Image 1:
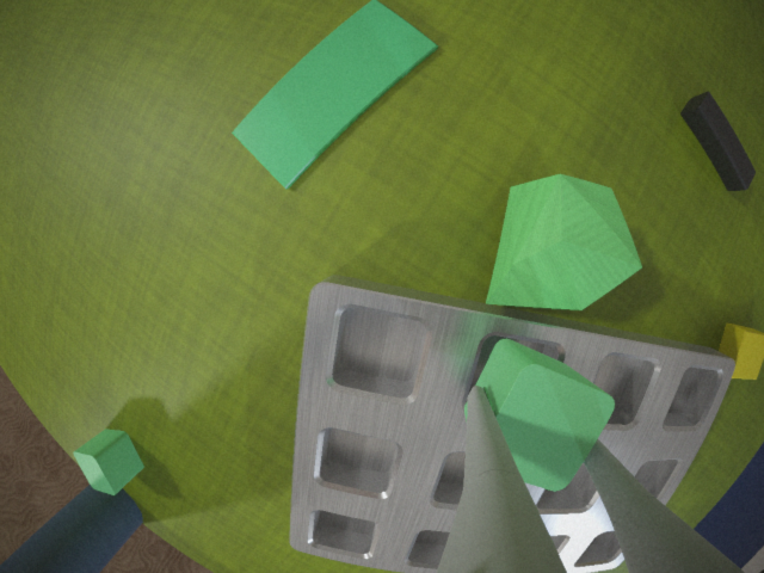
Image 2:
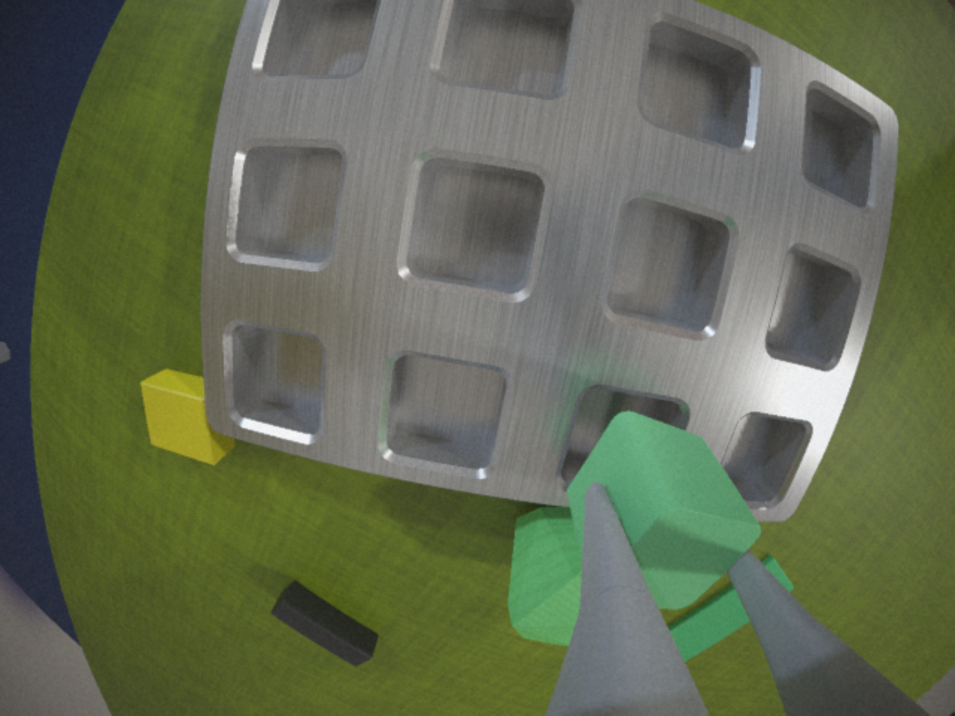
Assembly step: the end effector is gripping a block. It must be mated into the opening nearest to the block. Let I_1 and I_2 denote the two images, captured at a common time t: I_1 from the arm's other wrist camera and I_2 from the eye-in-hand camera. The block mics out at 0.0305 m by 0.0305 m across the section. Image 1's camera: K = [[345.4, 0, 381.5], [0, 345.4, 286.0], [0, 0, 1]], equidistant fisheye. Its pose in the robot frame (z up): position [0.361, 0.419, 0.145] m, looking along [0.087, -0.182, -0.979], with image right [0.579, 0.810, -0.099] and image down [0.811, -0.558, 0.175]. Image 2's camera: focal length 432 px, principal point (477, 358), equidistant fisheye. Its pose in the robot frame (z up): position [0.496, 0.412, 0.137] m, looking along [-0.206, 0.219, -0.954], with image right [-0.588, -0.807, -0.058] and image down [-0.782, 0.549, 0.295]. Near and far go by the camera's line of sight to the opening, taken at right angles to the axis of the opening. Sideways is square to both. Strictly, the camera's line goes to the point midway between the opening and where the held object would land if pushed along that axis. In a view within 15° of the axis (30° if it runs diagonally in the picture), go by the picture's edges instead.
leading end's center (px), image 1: (518, 391)
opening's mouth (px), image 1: (514, 381)
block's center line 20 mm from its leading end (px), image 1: (534, 414)
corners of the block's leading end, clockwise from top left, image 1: (499, 334), (574, 367), (533, 442), (460, 414)
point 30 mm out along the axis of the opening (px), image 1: (539, 424)
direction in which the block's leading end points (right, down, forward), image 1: [0.14, -0.04, 0.99]
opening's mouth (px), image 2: (623, 447)
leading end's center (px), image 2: (637, 469)
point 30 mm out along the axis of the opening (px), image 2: (654, 510)
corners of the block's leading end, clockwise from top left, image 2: (619, 406), (709, 439), (649, 518), (561, 496)
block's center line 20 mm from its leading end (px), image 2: (660, 523)
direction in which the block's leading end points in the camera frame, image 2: [0.01, -0.43, 0.90]
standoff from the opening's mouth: 10 mm
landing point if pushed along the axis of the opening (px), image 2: (627, 450)
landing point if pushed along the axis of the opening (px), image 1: (511, 379)

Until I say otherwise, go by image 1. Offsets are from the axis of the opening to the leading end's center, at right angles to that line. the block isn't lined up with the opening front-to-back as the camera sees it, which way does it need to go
back, away from the camera

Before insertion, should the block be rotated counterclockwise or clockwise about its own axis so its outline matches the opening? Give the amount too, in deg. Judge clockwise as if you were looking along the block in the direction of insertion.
counterclockwise, 12°

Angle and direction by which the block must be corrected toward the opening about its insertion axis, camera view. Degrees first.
12° counterclockwise

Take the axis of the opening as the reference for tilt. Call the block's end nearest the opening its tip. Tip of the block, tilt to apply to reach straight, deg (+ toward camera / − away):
8°

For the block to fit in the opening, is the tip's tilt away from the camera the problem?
Yes
